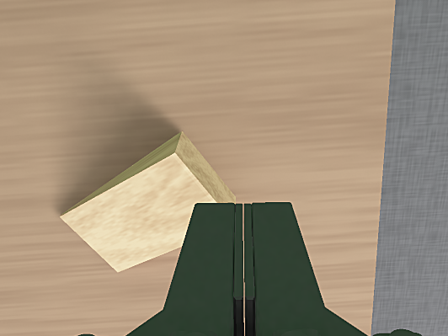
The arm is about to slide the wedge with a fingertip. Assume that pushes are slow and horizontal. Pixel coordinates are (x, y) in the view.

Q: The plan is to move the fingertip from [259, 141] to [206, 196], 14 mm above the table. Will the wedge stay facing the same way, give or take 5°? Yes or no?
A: No
